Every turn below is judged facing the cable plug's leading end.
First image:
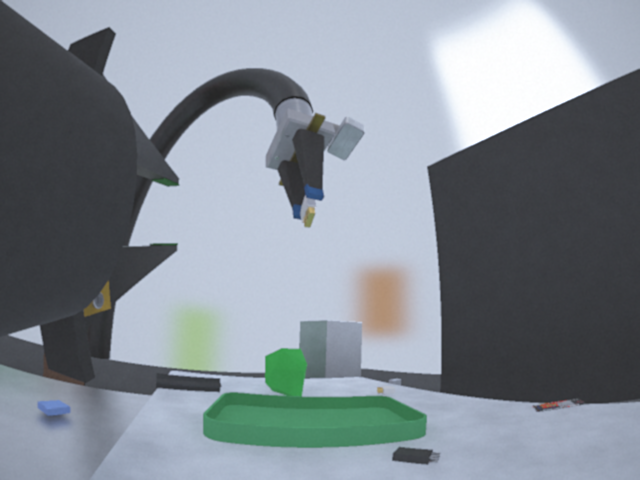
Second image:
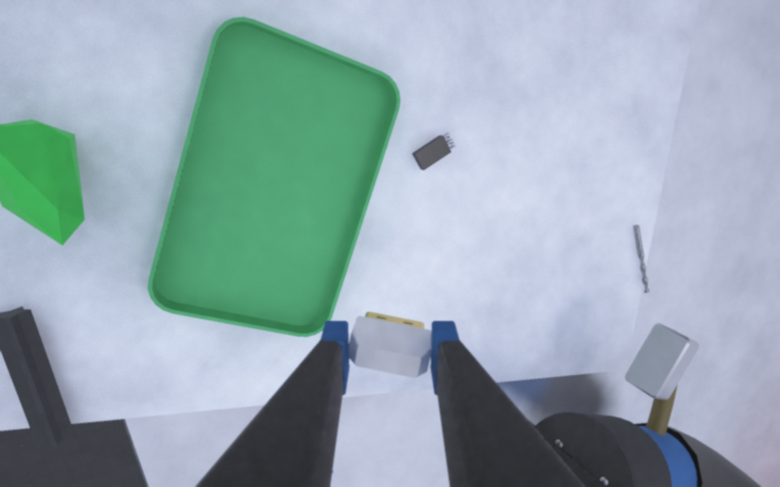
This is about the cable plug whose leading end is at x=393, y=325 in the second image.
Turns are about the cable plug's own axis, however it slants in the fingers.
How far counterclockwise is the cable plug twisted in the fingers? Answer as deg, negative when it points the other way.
10

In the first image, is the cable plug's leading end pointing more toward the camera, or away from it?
toward
